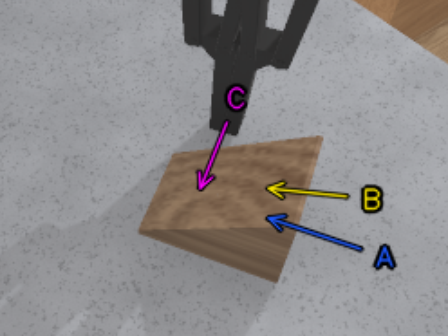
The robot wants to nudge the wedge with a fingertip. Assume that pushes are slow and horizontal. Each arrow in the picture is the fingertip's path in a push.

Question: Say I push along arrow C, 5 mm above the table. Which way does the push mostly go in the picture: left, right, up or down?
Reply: down

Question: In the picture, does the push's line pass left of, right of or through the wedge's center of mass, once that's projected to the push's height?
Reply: Left of it

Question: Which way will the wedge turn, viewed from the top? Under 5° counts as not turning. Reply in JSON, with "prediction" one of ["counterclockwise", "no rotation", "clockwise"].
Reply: {"prediction": "counterclockwise"}
